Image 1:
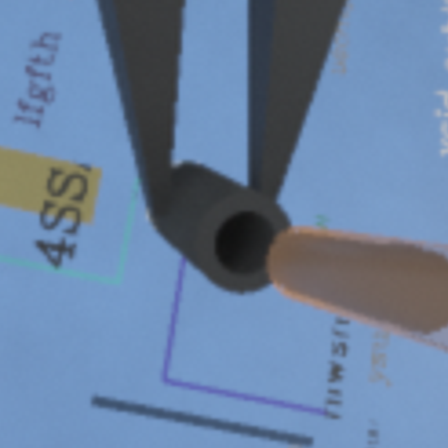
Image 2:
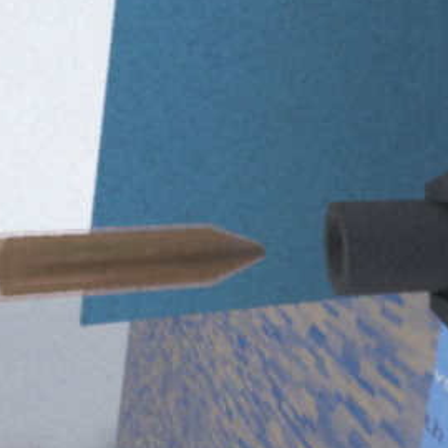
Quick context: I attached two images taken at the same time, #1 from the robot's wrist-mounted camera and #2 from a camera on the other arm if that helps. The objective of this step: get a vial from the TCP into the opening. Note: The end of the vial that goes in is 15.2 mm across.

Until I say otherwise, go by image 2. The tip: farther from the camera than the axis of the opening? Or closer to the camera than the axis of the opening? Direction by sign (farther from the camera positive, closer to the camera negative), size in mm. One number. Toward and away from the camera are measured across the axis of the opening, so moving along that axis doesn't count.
-2
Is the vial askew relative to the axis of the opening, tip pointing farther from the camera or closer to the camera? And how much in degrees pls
9 degrees farther
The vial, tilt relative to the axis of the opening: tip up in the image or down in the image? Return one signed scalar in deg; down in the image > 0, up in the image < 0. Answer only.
-1
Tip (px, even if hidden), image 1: (277, 257)
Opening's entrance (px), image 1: (245, 243)
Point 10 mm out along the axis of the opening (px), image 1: (260, 253)
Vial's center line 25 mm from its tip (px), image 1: (327, 268)
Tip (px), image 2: (263, 251)
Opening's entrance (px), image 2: (334, 247)
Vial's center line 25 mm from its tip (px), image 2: (164, 256)
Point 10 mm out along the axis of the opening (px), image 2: (298, 248)
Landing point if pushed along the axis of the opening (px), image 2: (336, 248)
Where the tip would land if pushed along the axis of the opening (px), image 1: (246, 236)
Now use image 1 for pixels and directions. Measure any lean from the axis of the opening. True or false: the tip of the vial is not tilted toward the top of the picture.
True
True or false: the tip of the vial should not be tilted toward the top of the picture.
False
